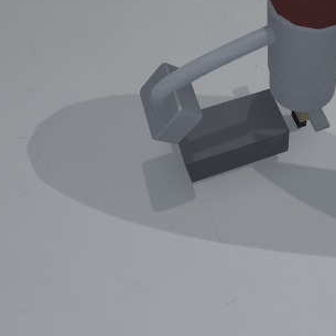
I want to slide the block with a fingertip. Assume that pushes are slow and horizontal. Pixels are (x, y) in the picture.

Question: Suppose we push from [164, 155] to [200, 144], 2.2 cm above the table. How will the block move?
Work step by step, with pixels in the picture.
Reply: In the picture, it goes mostly right.
The center of mass is at [231, 135].
The push's line passes through the center of mass.
Pushing right, through the center of mass, slides it with almost no turn.
Answer: It slides along with almost no turn.
